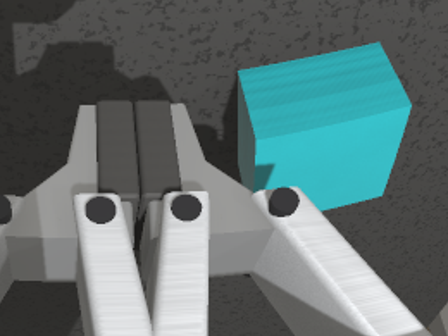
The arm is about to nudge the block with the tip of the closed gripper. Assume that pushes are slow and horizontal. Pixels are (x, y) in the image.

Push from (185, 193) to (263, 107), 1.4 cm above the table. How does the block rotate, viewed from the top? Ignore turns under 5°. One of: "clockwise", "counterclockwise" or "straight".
clockwise
